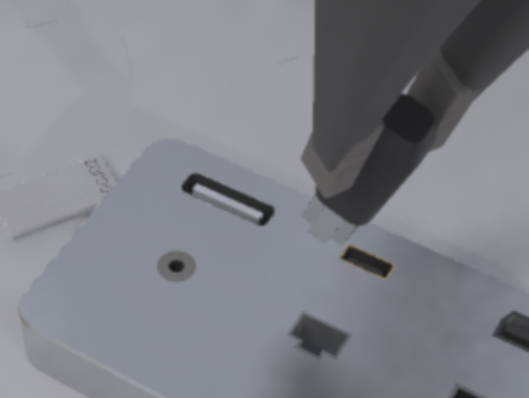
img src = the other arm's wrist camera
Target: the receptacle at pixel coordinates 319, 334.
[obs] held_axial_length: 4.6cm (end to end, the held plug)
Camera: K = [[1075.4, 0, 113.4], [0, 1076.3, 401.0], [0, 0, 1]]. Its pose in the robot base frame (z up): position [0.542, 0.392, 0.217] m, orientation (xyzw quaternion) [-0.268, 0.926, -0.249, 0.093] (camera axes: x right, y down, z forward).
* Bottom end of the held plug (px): [328, 221]
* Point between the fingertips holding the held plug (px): [372, 151]
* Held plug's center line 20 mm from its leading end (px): [358, 181]
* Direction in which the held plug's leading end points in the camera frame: [-0.13, 0.25, 0.96]
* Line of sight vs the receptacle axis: 35.1 degrees
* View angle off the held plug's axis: 30.4 degrees
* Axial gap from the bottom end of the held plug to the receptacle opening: 29 mm
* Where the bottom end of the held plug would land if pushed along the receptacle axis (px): [313, 296]
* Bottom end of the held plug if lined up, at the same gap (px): [335, 262]
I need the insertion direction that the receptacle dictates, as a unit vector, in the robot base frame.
[0.00, 0.00, -1.00]
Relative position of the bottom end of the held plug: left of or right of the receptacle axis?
Left
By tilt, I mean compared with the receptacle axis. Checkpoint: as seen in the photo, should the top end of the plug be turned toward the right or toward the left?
left
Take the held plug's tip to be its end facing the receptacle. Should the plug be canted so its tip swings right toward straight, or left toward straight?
Right
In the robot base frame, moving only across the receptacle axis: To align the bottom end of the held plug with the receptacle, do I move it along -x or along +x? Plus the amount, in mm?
7 mm -x
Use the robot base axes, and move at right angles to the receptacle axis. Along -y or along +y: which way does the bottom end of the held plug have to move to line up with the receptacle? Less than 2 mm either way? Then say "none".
+y
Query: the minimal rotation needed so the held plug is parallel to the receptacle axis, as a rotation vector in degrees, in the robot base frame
[8, 17, 0]
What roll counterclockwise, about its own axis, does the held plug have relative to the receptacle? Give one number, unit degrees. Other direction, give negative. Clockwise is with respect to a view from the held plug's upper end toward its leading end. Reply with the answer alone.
-2.4
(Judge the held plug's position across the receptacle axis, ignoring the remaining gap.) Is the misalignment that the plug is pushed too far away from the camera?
Yes
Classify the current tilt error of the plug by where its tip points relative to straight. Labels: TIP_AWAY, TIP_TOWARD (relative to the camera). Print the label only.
TIP_AWAY
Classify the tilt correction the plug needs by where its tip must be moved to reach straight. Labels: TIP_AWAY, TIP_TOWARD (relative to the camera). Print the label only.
TIP_TOWARD
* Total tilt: 18.7 degrees
